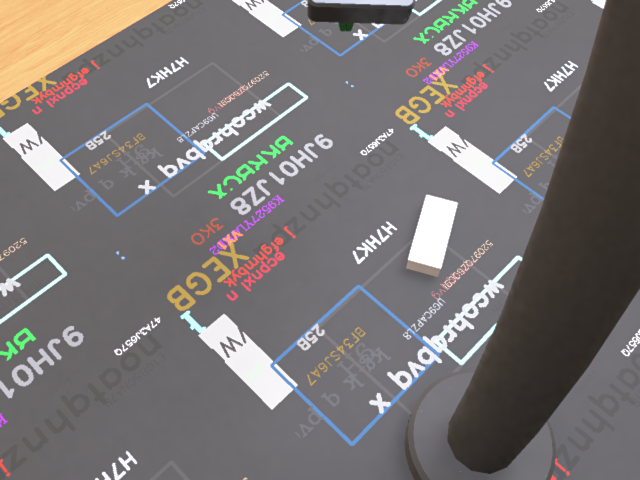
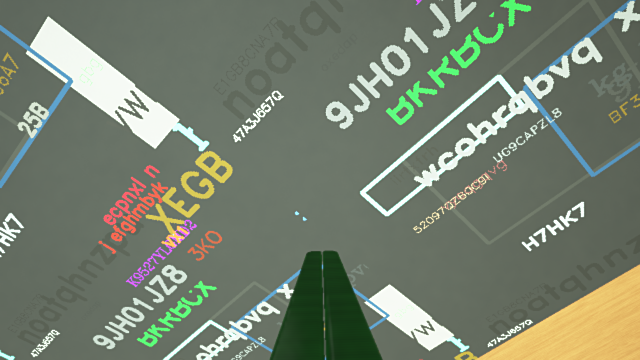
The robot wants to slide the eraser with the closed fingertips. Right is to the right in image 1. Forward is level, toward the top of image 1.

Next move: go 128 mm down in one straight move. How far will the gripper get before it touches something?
About 123 mm
